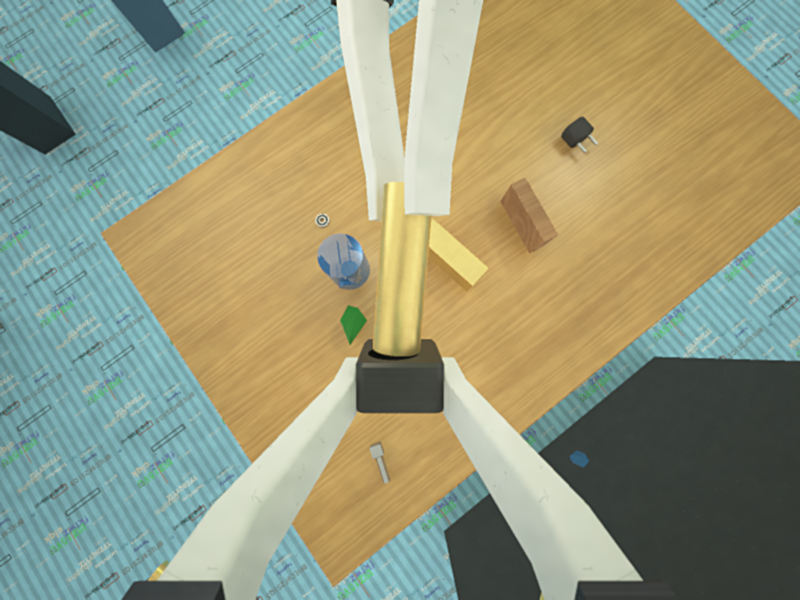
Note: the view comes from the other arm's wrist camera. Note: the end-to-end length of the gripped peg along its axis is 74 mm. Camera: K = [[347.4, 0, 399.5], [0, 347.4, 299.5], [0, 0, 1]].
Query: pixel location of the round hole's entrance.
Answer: (393, 352)

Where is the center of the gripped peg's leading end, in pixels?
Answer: (396, 348)

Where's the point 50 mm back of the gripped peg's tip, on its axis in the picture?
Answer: (404, 242)

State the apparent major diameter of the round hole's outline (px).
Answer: 51 px

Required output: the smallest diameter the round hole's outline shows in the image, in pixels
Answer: 14 px

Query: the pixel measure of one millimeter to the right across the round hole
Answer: 2.1

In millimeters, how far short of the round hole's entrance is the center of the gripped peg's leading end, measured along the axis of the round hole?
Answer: 1 mm

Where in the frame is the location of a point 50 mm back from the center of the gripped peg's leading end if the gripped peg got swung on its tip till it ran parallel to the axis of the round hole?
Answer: (396, 242)

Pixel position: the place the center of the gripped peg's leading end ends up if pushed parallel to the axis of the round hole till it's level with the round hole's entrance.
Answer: (396, 351)

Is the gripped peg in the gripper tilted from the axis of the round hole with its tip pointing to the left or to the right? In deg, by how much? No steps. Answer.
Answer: Left, 4 deg

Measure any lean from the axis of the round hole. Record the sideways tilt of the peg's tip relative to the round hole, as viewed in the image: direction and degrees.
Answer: Left, 4°

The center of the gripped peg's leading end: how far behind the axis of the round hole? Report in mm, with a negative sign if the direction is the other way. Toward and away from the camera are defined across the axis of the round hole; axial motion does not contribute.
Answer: 3

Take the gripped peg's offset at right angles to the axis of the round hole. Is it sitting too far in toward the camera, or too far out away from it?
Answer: Too far out away from it
